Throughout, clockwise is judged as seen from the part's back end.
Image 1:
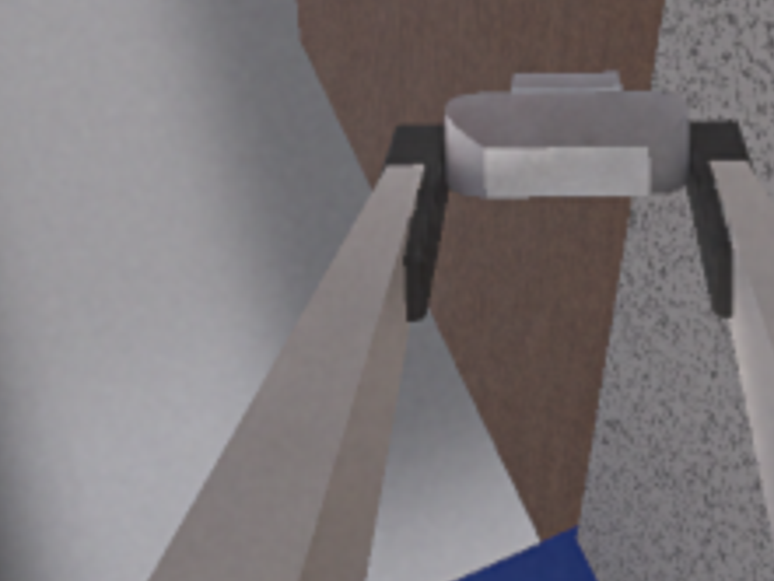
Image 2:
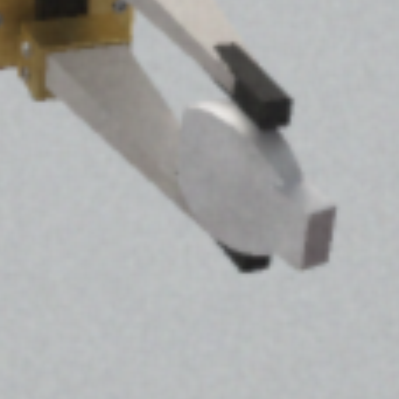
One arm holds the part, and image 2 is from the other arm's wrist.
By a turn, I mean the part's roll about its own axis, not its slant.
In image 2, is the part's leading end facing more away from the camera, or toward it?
Toward
